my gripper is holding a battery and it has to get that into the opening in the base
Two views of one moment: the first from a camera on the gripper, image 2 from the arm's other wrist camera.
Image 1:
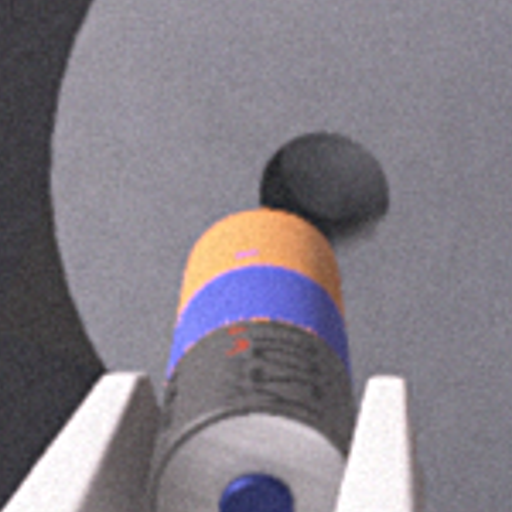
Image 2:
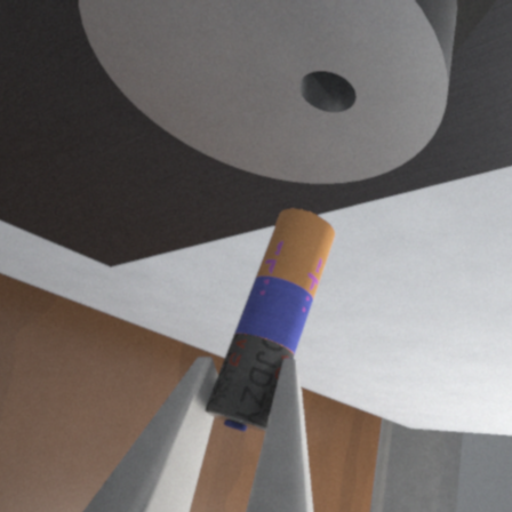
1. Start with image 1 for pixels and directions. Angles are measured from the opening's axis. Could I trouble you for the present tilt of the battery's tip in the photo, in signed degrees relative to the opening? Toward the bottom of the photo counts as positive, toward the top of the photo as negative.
-2°
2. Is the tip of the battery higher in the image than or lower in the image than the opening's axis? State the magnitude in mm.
higher, 0.4 mm
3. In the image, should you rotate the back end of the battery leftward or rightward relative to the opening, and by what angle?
Leftward, 8°
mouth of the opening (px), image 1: (324, 195)
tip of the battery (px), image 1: (264, 282)
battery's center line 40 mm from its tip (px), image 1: (259, 446)
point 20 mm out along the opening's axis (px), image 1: (303, 236)
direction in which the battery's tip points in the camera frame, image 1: [-0.21, -0.30, 0.93]
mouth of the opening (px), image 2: (327, 92)
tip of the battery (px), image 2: (307, 224)
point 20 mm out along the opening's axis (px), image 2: (315, 157)
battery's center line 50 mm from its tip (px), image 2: (236, 422)
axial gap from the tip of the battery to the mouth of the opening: 39.0 mm
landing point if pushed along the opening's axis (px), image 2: (332, 94)
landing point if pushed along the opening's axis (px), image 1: (313, 192)
